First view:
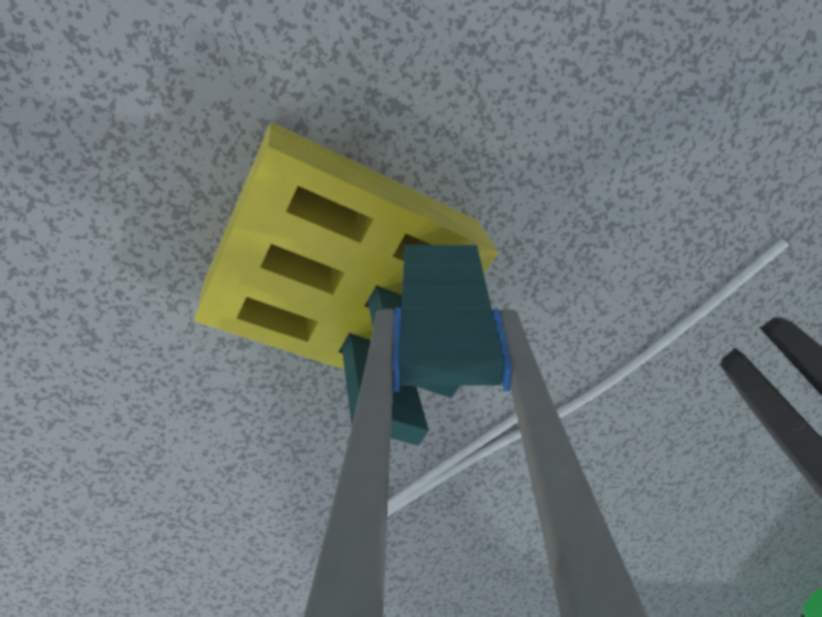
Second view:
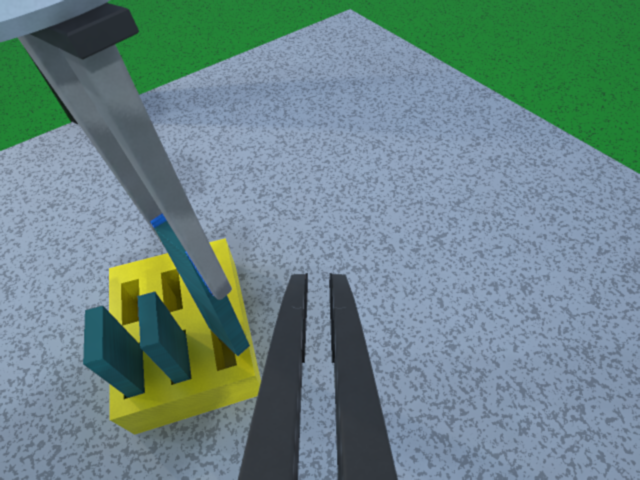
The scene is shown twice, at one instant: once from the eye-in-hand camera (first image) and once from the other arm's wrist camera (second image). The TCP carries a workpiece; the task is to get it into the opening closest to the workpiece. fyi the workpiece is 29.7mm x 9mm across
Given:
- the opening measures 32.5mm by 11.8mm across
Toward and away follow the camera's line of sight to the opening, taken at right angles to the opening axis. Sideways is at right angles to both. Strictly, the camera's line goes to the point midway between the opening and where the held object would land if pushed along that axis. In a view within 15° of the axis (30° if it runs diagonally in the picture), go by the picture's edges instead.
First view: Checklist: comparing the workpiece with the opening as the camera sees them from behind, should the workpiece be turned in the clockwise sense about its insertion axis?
Yes
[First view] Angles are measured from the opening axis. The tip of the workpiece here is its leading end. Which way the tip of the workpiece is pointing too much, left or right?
It points too much to the right.
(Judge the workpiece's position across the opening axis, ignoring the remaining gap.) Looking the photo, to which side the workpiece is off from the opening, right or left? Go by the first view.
Right
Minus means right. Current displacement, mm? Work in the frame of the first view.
-4.0 mm
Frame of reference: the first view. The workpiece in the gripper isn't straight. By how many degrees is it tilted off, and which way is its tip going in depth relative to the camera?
7°, tip away from the camera
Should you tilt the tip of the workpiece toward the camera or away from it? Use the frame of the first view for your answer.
toward
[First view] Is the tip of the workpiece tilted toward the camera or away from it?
away
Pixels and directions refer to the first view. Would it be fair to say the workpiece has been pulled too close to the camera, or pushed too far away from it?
pulled
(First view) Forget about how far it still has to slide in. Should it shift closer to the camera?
No
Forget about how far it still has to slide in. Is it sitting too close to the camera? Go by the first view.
Yes
